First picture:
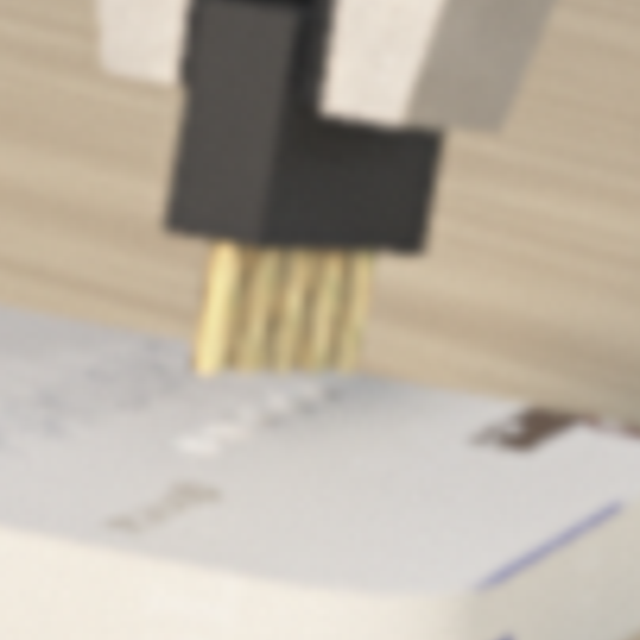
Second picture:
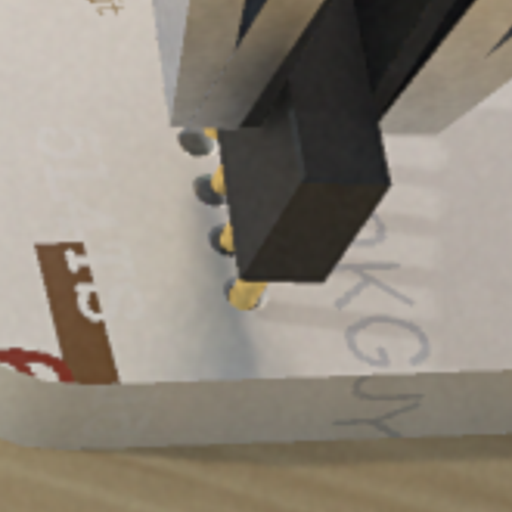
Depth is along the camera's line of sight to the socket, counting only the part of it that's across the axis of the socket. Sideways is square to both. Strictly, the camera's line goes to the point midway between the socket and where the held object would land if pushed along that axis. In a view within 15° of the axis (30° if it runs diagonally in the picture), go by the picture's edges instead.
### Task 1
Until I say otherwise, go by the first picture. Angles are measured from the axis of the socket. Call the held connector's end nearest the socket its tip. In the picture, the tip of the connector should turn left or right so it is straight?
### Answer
right
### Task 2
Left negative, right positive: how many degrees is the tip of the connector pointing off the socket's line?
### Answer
-2.6°
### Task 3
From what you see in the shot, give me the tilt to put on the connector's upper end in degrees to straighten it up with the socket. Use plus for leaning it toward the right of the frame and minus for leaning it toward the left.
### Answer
-2.6°
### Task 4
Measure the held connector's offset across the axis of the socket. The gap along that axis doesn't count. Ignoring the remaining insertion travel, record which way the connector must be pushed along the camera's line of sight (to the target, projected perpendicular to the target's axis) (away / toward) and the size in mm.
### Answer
Toward, 1.4 mm
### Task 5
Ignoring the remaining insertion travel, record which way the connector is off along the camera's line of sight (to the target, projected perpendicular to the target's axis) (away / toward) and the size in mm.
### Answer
Away, 1.4 mm
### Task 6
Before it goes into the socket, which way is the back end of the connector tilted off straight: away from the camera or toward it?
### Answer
The back end is tilted 7.7° away from the camera.
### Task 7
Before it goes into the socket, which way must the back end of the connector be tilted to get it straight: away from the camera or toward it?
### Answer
The back end must be tilted 7.7° toward the camera.
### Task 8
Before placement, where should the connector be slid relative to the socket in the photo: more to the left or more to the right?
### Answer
It should be slid more to the left.
